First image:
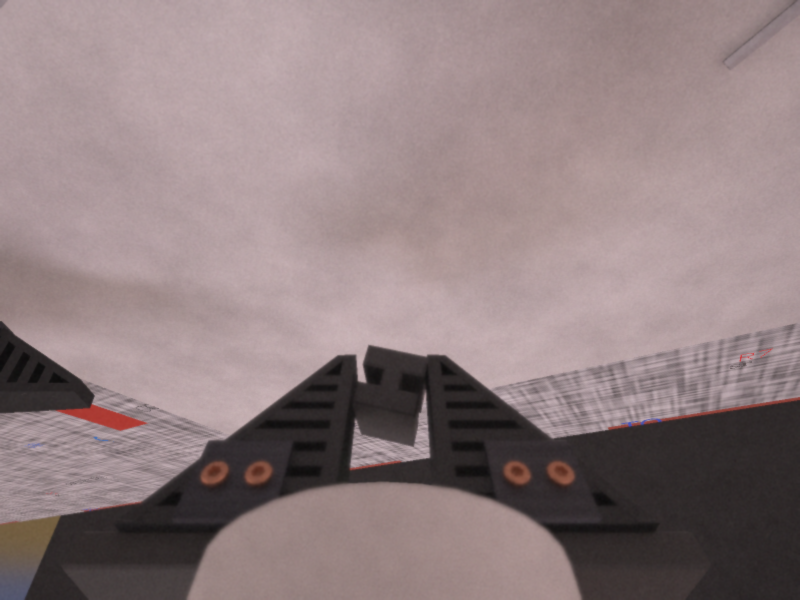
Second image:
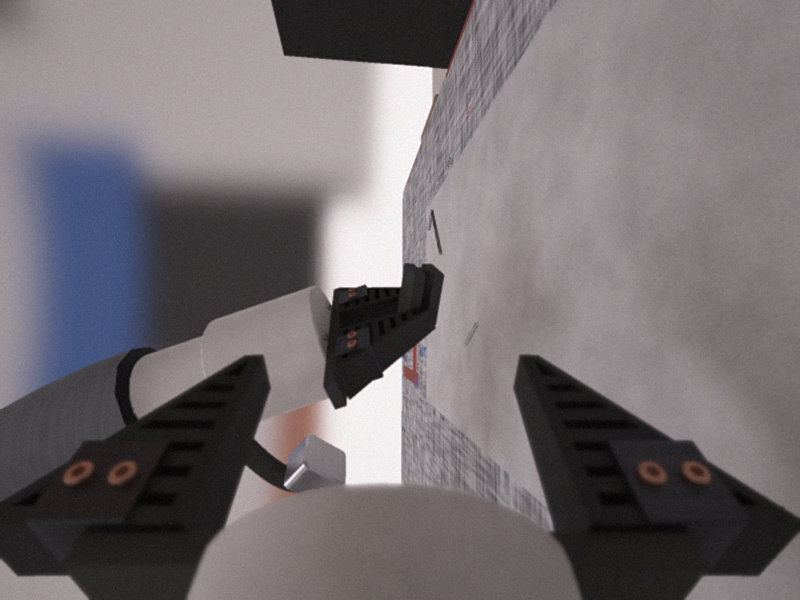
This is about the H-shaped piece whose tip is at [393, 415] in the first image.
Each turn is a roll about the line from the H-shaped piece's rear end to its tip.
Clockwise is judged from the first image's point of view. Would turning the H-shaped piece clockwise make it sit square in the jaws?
No

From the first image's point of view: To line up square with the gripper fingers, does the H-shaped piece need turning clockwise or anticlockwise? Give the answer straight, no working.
Anticlockwise
